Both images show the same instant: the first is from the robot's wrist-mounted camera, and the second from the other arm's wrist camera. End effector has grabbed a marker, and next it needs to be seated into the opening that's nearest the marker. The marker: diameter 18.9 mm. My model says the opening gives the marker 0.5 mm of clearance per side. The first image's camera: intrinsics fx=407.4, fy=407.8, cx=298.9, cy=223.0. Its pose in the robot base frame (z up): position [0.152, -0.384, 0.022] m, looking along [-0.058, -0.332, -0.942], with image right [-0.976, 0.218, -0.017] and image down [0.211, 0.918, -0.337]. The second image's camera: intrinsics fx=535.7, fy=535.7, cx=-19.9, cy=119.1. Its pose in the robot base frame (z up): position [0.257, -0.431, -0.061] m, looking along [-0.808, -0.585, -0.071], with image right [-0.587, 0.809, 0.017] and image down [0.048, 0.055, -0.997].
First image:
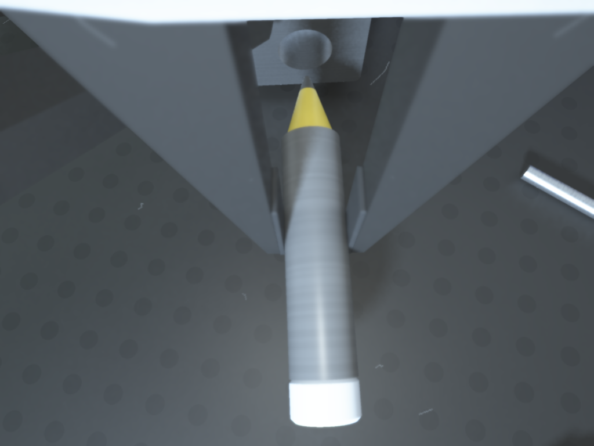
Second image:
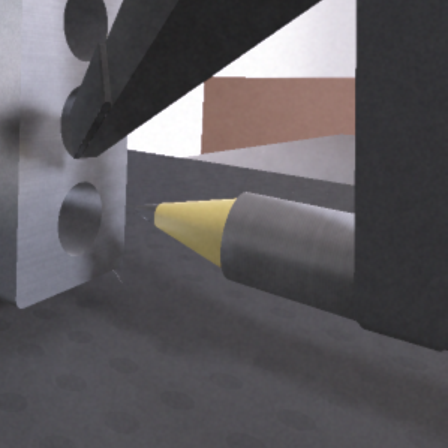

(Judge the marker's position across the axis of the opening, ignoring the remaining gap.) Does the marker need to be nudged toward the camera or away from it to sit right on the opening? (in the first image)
Away from it
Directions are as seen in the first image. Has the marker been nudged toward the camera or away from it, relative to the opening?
Toward it
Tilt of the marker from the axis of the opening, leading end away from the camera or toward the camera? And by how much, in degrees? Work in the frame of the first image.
toward, 3°
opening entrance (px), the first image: (305, 50)
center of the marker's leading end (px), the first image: (306, 77)
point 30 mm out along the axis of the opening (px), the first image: (309, 120)
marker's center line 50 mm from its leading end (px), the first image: (314, 217)
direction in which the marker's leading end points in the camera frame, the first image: [-0.04, -0.96, 0.29]
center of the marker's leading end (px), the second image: (137, 209)
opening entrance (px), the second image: (80, 218)
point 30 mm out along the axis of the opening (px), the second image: (190, 244)
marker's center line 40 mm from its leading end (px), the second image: (326, 258)
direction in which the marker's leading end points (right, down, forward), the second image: [-0.69, -0.12, 0.71]
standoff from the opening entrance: 16.5 mm
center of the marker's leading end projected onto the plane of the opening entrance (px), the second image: (81, 197)
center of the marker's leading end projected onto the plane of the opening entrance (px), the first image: (304, 39)
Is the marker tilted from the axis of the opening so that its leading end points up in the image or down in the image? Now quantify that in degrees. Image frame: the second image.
up, 3°
